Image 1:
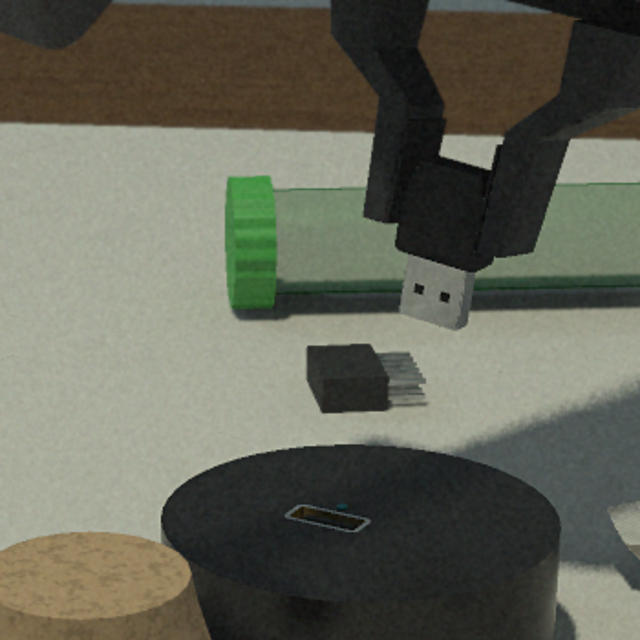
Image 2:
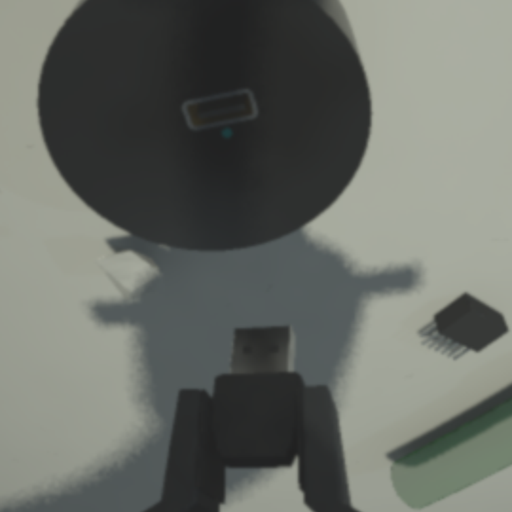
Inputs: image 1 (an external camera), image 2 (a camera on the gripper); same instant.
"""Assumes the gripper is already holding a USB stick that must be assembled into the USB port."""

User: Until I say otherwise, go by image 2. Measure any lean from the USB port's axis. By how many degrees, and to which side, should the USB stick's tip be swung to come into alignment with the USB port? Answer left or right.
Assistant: 6 degrees, left

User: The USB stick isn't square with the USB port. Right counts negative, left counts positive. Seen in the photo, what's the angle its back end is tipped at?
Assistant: 6°

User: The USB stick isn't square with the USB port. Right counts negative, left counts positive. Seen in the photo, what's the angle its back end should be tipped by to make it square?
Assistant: -6°

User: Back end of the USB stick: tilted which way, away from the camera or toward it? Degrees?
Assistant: Away from the camera, 4°

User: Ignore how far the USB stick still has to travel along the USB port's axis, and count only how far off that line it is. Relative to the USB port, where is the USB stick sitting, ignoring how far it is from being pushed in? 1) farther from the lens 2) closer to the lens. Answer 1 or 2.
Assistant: 1

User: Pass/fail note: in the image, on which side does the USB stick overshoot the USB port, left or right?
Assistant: Right

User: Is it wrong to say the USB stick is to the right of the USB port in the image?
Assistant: No

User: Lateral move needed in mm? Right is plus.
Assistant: -9.6 mm
